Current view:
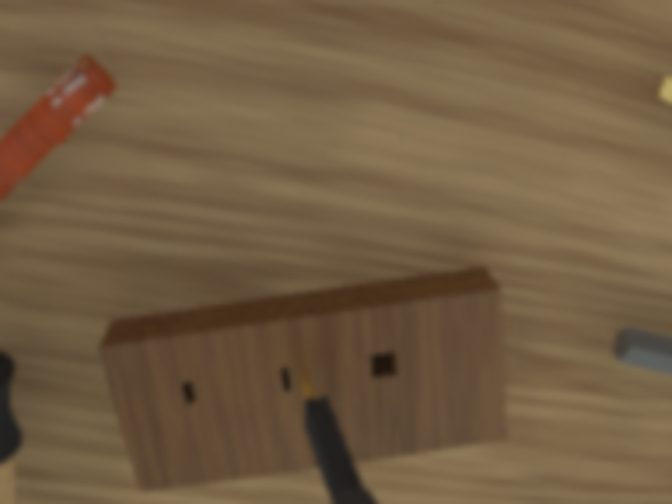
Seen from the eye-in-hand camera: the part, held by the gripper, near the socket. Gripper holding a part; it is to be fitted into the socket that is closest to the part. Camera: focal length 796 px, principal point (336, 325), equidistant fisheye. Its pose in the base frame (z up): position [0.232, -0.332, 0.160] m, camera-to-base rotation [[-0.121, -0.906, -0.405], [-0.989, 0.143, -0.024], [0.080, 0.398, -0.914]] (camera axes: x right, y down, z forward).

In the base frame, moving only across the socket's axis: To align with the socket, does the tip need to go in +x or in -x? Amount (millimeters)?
0 mm

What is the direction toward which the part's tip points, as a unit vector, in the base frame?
[0.13, 0.14, -0.98]

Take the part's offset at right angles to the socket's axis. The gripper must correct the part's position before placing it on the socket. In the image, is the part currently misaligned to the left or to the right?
To the right

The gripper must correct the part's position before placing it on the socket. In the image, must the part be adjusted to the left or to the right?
To the left

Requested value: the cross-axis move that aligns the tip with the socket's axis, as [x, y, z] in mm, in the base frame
[-0.3, 3.5, 0.0]

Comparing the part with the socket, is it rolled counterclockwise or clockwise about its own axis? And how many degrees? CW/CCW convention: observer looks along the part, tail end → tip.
Unclear from this view: somewhere between 38.0 deg clockwise and 1.0 deg clockwise. I'd look again from closer, or from another side.

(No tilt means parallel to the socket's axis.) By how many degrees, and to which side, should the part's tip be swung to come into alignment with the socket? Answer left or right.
8.9 degrees, right

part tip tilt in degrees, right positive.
-8.9

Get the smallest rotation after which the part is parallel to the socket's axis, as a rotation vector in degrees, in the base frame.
[-8, 8, 0]

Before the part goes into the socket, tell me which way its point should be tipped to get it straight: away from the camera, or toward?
Away

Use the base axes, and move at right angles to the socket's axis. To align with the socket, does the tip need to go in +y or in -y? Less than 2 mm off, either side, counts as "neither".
+y

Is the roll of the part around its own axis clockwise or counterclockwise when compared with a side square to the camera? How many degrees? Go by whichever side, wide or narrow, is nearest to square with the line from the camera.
Can't tell exactly from this view: probably between 22.0 deg clockwise and 16.0 deg counterclockwise. A closer look or another angle would help.

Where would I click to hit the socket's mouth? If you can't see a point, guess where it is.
(286, 379)

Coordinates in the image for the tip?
(302, 376)

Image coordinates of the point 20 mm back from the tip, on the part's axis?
(324, 435)

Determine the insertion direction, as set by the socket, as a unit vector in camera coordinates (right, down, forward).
[-0.08, -0.40, 0.91]

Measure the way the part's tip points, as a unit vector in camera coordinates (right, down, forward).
[-0.24, -0.49, 0.84]

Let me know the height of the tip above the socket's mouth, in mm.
0

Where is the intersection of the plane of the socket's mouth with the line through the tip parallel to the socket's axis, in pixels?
(302, 375)

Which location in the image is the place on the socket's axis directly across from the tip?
(286, 380)

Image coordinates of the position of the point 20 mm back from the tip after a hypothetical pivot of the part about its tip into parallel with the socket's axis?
(307, 426)
